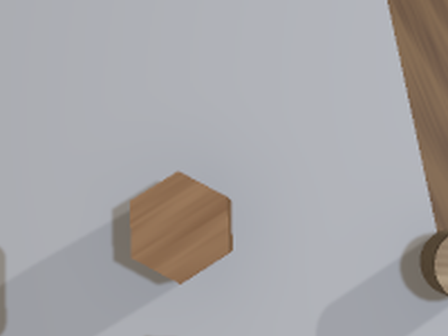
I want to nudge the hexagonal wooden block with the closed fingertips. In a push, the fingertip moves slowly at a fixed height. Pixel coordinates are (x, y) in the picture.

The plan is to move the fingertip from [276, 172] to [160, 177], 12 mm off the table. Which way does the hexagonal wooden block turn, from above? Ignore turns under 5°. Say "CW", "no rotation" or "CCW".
CCW
